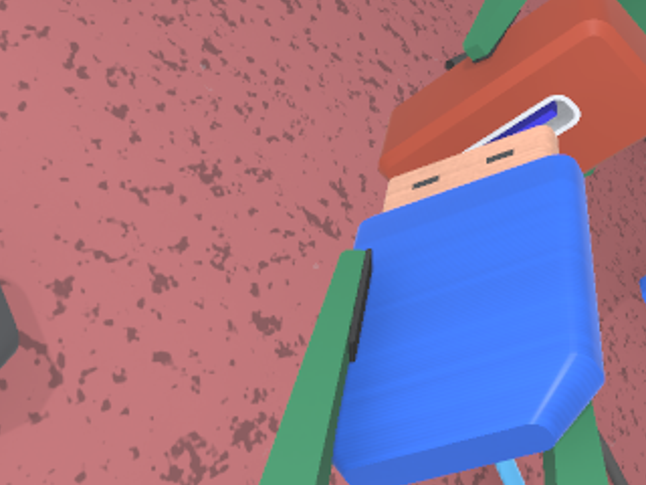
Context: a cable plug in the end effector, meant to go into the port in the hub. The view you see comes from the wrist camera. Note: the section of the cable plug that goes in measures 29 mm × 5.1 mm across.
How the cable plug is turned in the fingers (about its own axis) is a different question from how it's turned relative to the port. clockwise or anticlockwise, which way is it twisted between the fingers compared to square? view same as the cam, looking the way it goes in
anticlockwise
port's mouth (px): (502, 148)
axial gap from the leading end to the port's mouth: 11 mm

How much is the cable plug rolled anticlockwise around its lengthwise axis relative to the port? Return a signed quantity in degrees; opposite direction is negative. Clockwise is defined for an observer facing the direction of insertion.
-14

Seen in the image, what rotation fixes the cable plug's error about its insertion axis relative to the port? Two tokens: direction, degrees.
anticlockwise 14

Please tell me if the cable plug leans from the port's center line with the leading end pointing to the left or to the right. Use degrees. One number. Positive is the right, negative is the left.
0
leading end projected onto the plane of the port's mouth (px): (475, 121)

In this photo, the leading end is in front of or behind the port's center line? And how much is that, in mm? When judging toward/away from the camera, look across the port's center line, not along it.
in front, 6 mm

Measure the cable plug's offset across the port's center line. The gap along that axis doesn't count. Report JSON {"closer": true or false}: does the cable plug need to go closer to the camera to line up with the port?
{"closer": false}
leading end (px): (471, 162)
